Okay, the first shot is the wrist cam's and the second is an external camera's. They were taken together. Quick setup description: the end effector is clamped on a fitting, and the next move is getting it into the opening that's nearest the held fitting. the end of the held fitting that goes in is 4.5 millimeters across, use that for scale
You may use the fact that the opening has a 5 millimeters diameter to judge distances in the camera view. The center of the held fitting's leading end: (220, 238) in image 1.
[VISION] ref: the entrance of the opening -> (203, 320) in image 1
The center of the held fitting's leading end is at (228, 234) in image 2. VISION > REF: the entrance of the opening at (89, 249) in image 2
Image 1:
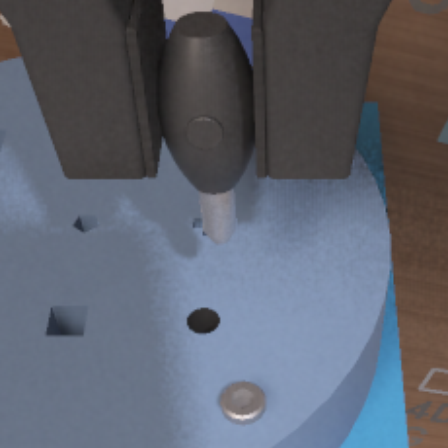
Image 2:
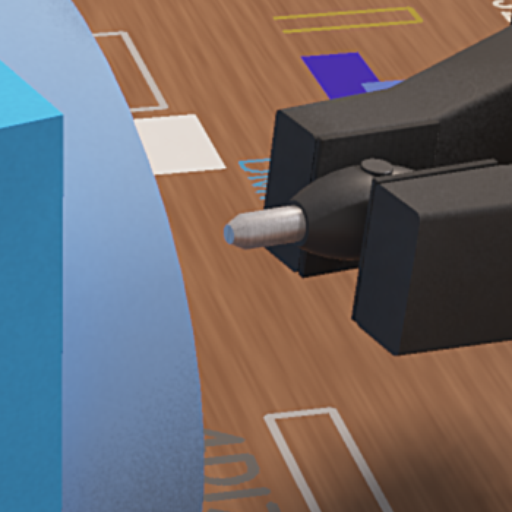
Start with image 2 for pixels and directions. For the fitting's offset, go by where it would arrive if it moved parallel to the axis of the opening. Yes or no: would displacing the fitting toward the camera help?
No

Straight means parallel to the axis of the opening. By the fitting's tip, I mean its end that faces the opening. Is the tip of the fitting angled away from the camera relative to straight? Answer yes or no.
no

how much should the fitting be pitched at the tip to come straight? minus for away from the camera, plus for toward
-3.4°

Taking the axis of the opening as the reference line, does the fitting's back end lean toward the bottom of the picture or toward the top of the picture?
down
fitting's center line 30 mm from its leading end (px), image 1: (201, 33)
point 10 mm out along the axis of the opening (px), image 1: (197, 276)
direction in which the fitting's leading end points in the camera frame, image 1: [0.01, 0.68, 0.73]
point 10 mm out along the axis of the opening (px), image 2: (161, 232)
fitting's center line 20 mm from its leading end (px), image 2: (361, 212)
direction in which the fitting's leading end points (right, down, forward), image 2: [-0.87, 0.16, -0.48]
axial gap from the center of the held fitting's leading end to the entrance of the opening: 17.5 mm
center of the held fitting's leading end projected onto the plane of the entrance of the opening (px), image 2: (103, 265)
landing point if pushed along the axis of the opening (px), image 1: (228, 319)
